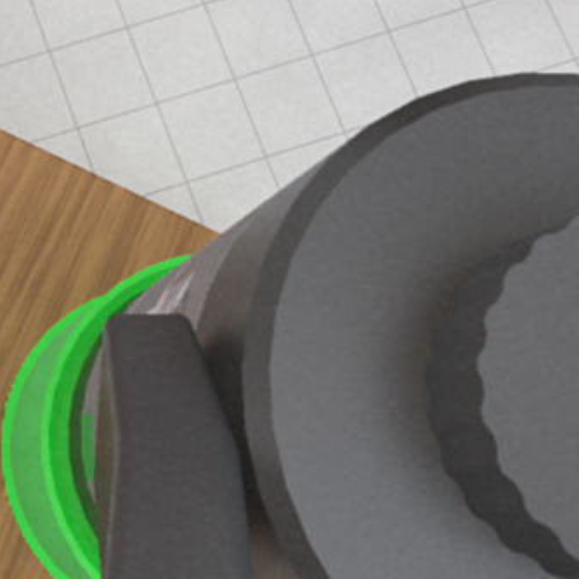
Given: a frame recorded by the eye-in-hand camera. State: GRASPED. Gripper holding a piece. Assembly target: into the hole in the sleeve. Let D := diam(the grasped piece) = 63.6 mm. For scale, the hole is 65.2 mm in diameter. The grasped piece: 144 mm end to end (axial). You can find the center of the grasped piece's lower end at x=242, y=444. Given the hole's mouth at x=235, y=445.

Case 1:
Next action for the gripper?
It's lined up and straight, so push it straight in.
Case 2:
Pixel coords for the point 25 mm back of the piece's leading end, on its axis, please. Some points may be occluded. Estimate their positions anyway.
x=279, y=439
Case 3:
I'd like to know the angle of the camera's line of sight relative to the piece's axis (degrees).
14
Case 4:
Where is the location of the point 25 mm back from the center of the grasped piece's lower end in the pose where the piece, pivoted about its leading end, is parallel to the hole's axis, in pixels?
x=280, y=440
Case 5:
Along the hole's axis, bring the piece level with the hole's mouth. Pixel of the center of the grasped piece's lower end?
x=233, y=444
